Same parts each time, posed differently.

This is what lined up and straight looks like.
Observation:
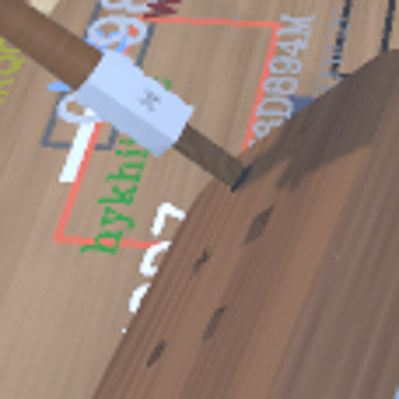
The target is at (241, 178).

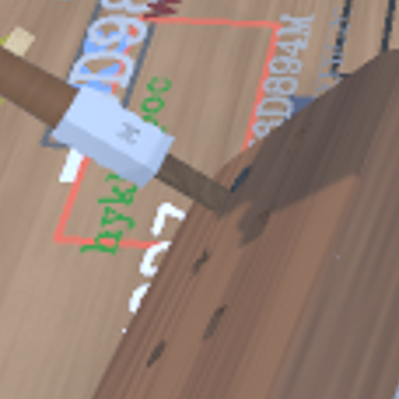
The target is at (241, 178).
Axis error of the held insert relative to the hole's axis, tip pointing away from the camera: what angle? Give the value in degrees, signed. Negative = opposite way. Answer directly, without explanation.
-3

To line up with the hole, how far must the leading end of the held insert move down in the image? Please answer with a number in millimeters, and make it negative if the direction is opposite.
-5.0

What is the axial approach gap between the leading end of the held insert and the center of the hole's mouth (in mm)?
0.3 mm

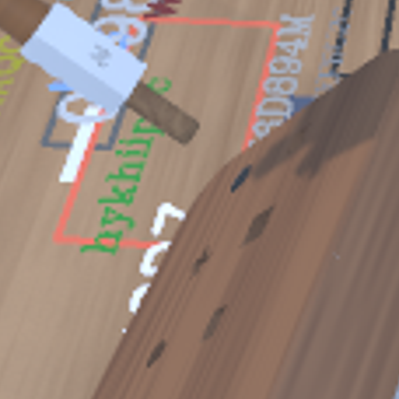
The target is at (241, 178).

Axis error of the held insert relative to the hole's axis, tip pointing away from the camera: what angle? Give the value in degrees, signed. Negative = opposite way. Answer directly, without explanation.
-1

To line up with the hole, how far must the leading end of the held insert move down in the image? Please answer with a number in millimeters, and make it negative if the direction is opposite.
+1.3

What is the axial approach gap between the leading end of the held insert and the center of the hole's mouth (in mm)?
11.4 mm

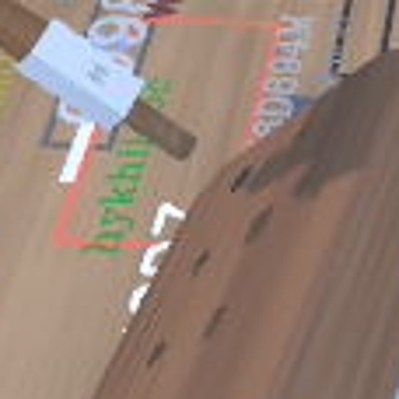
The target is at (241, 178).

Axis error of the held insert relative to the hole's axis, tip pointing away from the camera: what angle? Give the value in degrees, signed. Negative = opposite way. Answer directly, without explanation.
+2

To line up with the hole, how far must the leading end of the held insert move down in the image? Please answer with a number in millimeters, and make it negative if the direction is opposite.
-1.1

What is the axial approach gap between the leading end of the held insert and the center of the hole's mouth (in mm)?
10.7 mm

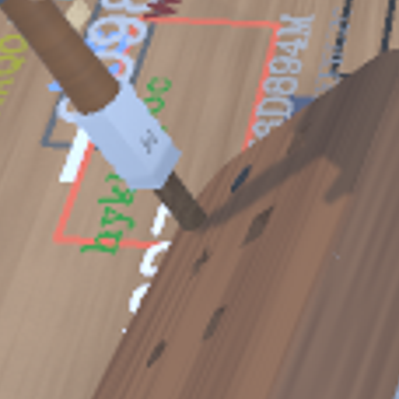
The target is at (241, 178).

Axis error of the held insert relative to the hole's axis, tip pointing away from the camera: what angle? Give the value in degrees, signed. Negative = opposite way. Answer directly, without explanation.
+21

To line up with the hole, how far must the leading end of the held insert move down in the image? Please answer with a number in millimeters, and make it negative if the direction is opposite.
-10.4

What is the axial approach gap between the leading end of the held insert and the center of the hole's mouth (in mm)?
1.6 mm

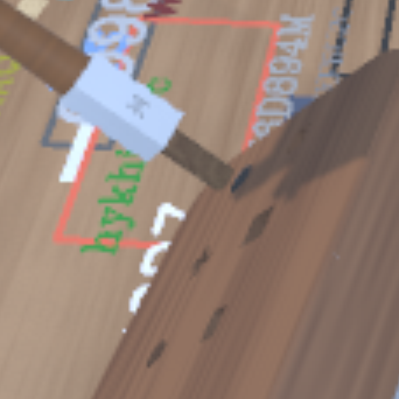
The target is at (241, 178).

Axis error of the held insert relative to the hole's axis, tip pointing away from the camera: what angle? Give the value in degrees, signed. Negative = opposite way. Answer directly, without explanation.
-1

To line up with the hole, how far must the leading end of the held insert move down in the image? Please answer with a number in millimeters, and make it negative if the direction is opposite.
-1.7

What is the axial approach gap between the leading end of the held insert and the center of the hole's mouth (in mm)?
2.3 mm

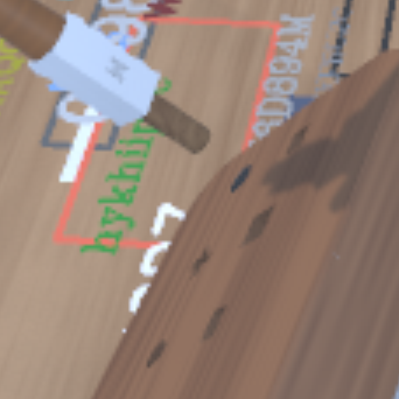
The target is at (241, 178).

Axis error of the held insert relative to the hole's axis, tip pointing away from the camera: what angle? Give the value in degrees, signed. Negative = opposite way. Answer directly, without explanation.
+15

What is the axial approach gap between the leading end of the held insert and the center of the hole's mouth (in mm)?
11.2 mm

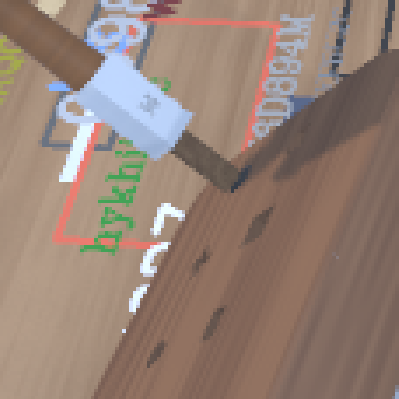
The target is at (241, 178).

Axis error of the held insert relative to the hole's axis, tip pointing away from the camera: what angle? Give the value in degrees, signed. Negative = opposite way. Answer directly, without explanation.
-1

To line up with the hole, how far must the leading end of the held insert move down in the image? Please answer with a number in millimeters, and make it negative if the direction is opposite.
-1.3

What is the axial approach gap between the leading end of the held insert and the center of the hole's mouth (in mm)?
0.2 mm
